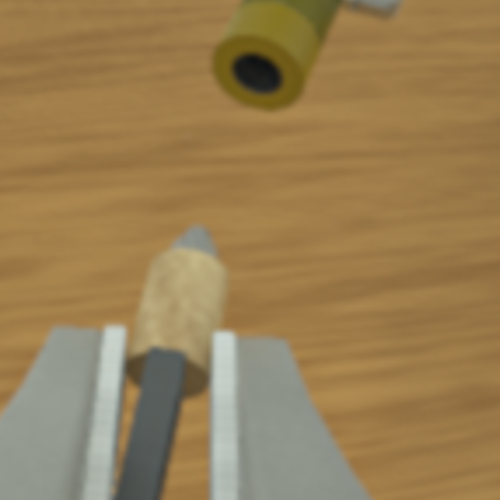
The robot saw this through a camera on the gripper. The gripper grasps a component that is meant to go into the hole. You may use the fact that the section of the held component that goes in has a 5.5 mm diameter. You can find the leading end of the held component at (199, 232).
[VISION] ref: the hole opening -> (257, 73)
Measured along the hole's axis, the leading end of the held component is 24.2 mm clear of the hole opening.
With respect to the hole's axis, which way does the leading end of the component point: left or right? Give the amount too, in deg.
Left, 10°
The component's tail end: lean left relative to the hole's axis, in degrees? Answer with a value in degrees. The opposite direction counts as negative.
-10
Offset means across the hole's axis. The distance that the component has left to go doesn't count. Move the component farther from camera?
No
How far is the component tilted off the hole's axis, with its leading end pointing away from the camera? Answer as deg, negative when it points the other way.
4
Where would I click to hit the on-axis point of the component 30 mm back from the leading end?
(146, 468)
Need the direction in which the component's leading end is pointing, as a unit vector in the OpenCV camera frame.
[0.18, -0.80, 0.58]
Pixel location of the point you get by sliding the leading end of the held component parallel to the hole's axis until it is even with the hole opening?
(265, 95)
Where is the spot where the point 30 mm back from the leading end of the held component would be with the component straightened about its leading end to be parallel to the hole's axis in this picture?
(93, 457)
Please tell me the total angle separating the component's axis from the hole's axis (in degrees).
10°
